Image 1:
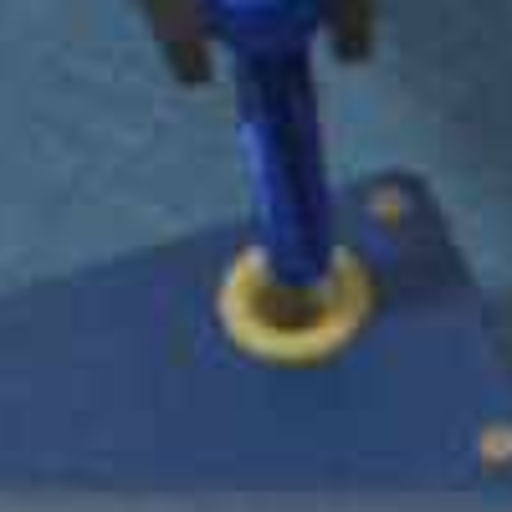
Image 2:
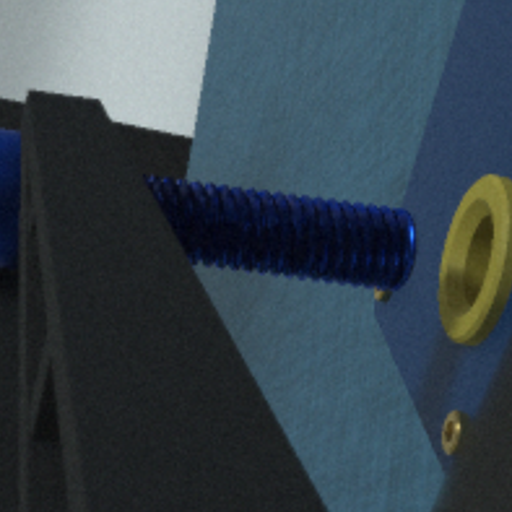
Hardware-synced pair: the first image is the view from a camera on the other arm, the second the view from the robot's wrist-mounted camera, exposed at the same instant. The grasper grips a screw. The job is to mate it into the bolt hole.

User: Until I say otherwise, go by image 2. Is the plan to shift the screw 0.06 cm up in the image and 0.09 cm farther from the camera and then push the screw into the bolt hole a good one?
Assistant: Not yet. That move goes the wrong way. Swing the screw's back end 4° up in the image and 7° farther from the camera, pivoting on its leading end. Shift the screw 0.06 cm up in the image and 0.09 cm closer to the camera. Then guide it straight in.
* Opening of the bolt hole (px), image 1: [294, 293]
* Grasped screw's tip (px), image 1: [300, 263]
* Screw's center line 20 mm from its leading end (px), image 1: [281, 127]
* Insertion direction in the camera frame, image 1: [0.01, 0.60, 0.80]
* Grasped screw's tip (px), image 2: [400, 250]
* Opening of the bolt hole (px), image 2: [468, 257]
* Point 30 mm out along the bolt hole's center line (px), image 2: [147, 190]
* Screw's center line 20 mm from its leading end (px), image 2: [190, 222]
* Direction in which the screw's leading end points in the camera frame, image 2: [0.99, 0.13, 0.09]
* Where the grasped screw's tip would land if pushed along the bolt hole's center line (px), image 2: [463, 263]
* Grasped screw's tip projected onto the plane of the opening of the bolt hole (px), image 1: [304, 295]

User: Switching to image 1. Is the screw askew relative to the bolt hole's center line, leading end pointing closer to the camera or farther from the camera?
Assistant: Closer

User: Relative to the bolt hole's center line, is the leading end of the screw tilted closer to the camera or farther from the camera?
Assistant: Closer
